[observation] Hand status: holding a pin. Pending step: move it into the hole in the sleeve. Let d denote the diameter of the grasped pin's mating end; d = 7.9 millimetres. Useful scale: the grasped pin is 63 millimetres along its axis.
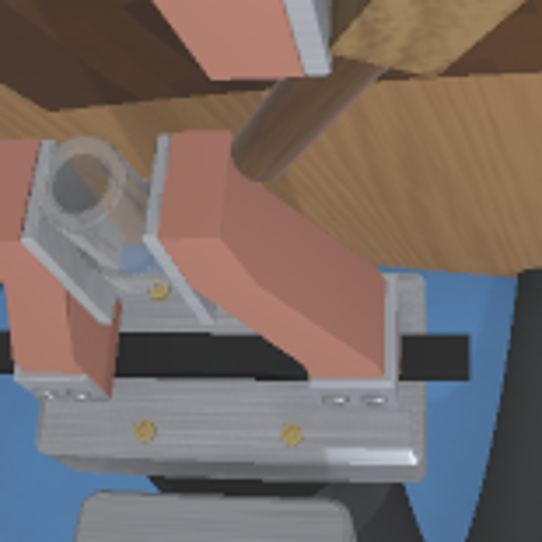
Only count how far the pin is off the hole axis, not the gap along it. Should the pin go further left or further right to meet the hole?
left
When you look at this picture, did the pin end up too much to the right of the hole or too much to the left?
right
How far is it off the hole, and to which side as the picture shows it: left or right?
26.4 mm to the right
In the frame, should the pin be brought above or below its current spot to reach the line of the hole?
Below
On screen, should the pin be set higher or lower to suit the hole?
lower
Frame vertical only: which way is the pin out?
Toward the top
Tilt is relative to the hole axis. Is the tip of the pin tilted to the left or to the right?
The tip is tilted to the left.
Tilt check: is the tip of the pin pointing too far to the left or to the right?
left
